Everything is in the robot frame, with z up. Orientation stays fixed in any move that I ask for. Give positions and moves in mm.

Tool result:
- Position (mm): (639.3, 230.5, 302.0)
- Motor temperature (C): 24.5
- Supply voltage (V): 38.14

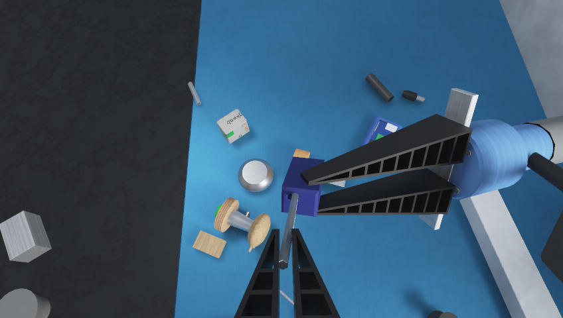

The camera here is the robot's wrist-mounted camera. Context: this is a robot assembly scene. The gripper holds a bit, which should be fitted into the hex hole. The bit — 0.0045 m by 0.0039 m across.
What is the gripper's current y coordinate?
230.5 mm
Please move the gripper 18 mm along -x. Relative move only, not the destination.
(-18.0, 0.0, 0.0)
